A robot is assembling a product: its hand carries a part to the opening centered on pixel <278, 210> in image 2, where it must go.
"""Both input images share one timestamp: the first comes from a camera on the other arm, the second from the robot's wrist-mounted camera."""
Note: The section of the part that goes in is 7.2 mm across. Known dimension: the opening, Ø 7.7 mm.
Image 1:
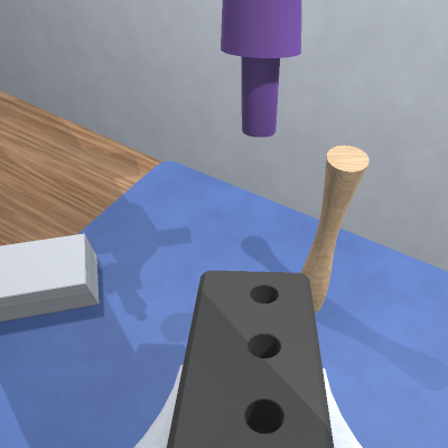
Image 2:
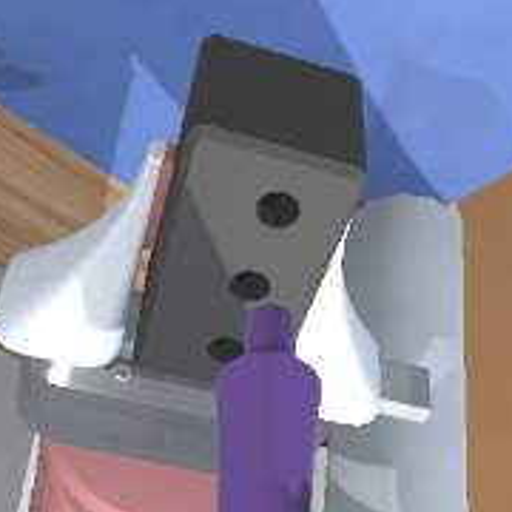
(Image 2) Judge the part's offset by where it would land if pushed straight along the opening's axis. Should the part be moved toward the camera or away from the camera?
away from the camera
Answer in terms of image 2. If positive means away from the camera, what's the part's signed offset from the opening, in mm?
-9 mm
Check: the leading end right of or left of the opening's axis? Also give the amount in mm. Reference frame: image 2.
0 mm
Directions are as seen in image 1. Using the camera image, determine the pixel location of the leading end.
(258, 131)
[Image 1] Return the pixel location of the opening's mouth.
(264, 293)
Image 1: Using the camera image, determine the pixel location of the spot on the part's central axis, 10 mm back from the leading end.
(260, 72)
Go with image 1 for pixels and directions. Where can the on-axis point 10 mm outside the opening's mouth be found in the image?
(265, 263)
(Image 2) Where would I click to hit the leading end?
(271, 321)
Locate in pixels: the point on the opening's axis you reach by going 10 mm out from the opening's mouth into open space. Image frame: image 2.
(276, 246)
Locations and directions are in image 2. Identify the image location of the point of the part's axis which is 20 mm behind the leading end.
(267, 427)
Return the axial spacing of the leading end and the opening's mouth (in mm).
37
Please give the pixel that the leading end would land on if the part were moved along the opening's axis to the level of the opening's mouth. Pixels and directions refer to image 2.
(277, 169)
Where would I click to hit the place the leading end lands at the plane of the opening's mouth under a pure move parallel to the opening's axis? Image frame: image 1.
(255, 275)
